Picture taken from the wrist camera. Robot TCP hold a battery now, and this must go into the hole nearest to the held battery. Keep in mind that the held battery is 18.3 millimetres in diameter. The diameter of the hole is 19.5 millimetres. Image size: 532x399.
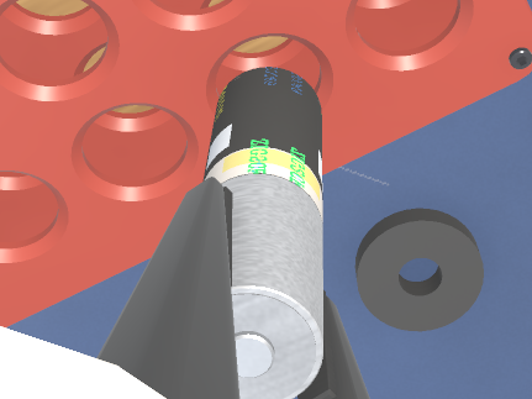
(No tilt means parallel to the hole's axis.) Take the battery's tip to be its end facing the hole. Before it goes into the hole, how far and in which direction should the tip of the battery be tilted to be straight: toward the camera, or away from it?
13° toward the camera

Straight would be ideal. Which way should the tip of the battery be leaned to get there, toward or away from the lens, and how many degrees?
Toward the lens, 13°

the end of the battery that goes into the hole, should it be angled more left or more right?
left

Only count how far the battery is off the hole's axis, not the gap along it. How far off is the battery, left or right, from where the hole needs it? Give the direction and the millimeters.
1 mm left

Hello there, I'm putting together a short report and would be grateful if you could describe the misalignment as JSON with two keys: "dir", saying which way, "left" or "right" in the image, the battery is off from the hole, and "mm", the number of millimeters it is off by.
{"dir": "left", "mm": 1}

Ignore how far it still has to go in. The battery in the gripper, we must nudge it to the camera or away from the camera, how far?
Away from the camera, 2 mm.

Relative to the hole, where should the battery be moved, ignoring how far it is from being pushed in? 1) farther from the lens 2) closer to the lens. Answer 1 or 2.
1
